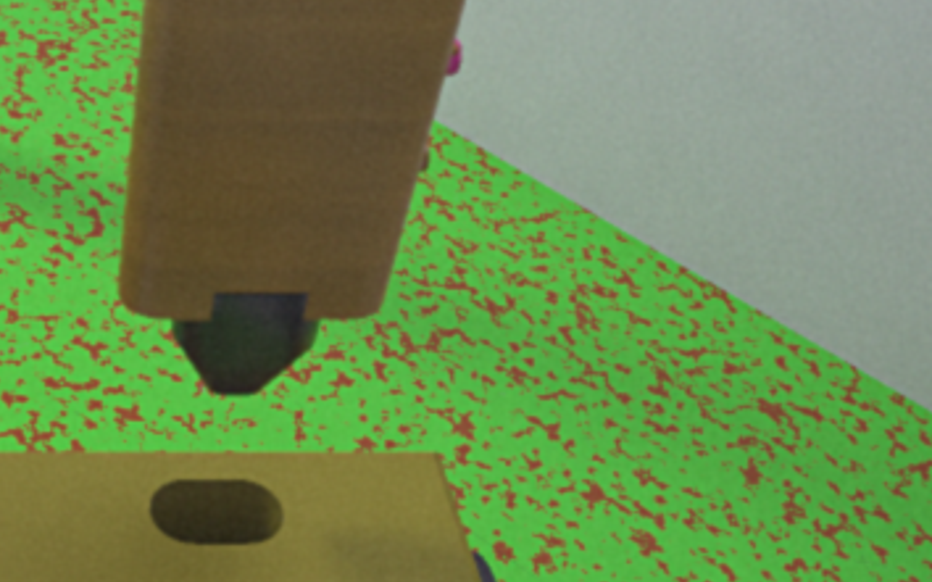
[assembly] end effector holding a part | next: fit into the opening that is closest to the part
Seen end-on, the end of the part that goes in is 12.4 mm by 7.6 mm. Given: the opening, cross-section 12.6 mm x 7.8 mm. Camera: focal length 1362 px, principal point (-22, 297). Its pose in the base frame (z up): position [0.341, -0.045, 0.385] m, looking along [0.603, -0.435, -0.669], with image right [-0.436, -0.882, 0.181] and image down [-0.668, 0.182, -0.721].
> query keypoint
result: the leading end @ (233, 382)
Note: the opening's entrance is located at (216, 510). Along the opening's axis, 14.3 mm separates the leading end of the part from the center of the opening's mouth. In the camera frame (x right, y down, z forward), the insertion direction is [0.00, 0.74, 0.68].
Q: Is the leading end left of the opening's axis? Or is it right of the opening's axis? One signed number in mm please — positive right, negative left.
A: -0.6
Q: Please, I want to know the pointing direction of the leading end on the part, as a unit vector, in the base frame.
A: [-0.09, -0.16, -0.98]
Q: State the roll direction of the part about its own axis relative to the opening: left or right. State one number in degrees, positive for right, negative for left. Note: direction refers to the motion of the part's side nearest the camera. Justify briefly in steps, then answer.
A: Across its leading end, its midline runs from (204, 382) to (263, 382)
Matched to the opening, that would run from (204, 382) to (263, 382)
So it's rolled about 0°
Answer: 0
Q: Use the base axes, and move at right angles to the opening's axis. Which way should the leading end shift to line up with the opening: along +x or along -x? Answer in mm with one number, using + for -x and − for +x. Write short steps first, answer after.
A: Move right ≈ 0.6 mm, along [-0.66, -0.73, 0.18]
Move farther from the camera ≈ -2.9 mm, along [0.75, -0.66, 0.04]
x: 0.6 × -0.66 + -2.9 × 0.75 = -2.6 mm
Answer: 2.6
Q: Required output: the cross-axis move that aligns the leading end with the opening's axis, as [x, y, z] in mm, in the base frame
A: [-2.5, 1.5, 0.0]
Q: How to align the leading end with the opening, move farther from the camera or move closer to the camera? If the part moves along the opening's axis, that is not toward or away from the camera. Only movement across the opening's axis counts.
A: closer
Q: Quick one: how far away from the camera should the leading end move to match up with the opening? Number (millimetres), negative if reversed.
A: -2.9
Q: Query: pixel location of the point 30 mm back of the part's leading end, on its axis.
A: (285, 97)
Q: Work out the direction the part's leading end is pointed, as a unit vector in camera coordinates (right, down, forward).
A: [0.00, 0.74, 0.68]
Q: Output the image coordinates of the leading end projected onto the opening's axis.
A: (235, 406)
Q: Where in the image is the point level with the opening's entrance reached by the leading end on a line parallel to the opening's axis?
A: (214, 486)
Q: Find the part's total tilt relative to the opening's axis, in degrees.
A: 0°
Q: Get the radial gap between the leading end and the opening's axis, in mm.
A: 2.9 mm
